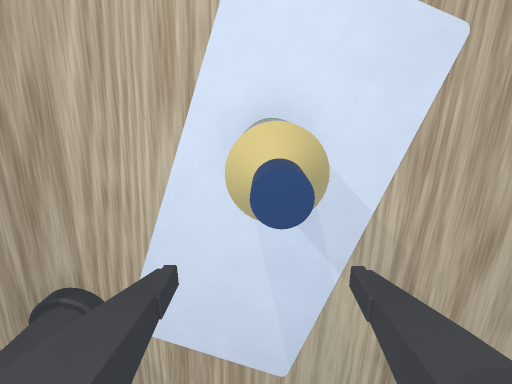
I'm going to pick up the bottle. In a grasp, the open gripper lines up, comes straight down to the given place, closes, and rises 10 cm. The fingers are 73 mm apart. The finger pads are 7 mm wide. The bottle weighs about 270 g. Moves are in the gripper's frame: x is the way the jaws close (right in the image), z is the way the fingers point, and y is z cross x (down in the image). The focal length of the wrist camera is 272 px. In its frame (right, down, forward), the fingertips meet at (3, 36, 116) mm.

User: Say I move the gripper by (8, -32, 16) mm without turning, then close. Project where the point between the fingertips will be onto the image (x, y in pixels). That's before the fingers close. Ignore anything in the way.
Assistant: (281, 191)

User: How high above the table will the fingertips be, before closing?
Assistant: 149 mm

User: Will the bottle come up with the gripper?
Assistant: Yes

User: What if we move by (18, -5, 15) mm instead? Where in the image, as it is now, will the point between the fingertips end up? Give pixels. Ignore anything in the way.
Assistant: (302, 249)

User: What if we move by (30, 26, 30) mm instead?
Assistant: (316, 285)

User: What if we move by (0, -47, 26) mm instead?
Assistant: (263, 157)

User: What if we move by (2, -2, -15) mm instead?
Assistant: (268, 294)
